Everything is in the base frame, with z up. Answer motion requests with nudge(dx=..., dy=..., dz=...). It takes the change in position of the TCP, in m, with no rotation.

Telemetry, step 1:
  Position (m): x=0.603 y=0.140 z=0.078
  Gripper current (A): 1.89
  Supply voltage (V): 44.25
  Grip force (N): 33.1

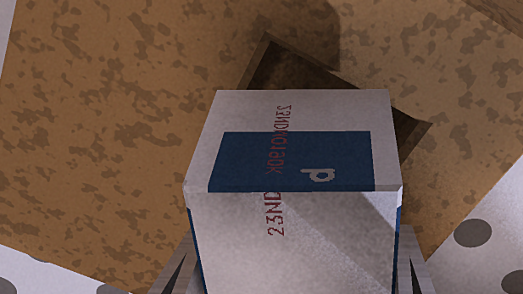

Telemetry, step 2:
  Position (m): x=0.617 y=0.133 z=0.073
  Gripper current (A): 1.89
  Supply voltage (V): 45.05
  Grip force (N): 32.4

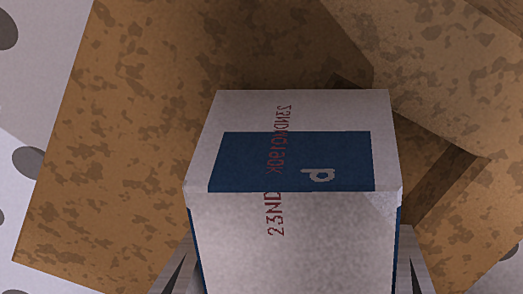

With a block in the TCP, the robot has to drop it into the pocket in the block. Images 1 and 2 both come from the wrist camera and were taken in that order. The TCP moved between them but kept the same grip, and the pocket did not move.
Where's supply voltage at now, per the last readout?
45.05 V
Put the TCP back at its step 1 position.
nudge(dx=-0.014, dy=0.007, dz=0.005)
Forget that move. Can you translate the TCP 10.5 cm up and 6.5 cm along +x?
nudge(dx=0.065, dy=0.000, dz=0.105)
